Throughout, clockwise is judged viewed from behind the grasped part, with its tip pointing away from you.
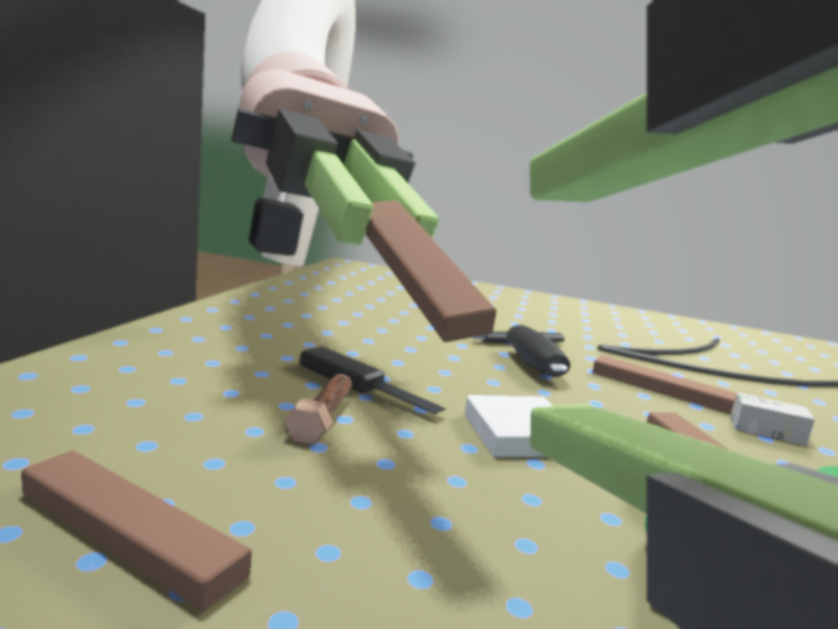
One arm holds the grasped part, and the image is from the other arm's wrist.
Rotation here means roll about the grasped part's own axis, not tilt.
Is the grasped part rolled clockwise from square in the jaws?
Yes
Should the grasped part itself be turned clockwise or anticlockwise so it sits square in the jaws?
Anticlockwise
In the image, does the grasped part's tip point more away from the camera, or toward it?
Toward
